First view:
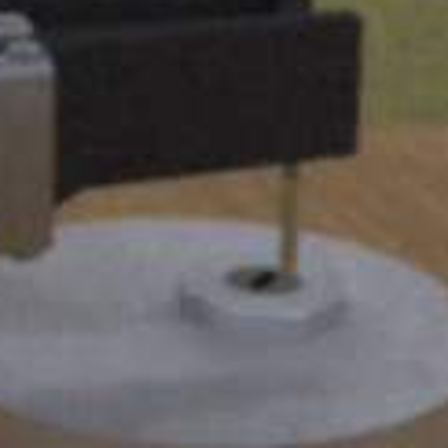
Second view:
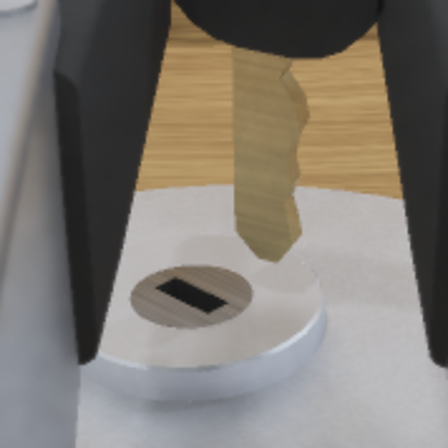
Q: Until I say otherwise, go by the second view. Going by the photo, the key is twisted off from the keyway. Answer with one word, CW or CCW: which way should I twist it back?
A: CW
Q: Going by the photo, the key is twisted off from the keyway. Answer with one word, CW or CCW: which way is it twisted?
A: CCW
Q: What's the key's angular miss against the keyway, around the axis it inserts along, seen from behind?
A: 17 degrees counterclockwise
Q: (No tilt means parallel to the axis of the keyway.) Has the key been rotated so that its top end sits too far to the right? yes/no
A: yes
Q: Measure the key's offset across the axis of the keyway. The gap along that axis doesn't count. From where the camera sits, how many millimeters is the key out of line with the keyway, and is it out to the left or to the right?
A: 9.4 mm, to the right
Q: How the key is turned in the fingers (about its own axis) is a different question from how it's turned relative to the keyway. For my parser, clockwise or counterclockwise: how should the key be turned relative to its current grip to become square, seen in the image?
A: counterclockwise
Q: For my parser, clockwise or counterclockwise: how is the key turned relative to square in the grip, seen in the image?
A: clockwise
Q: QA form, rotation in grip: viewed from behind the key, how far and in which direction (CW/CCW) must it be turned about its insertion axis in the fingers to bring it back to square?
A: 25° CCW
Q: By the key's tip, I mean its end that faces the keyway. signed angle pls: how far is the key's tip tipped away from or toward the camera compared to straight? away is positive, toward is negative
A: +5°
